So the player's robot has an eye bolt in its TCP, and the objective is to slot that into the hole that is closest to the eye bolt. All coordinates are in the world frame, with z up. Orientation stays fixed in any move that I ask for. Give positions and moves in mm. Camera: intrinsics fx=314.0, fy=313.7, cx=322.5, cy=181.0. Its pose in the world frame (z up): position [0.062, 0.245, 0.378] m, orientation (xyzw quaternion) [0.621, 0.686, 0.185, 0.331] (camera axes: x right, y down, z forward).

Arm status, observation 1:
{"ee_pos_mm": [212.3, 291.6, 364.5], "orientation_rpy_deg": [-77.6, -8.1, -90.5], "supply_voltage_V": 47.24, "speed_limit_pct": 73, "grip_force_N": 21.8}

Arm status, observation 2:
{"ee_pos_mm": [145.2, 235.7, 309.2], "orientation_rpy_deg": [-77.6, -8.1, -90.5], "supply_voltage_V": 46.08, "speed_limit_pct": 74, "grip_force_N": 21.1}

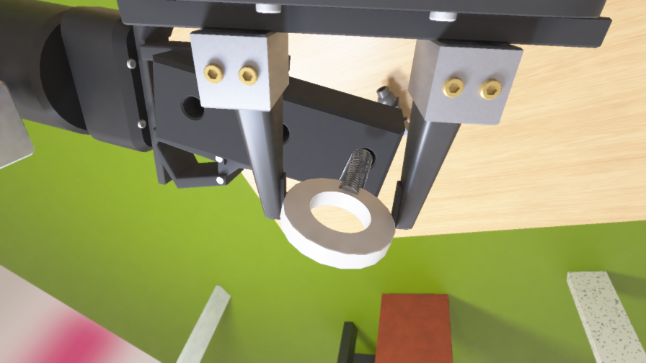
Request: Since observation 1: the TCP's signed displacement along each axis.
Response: [-67.1, -55.9, -55.3]
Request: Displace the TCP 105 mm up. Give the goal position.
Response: [145.2, 235.7, 414.2]
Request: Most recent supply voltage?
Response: 46.08 V
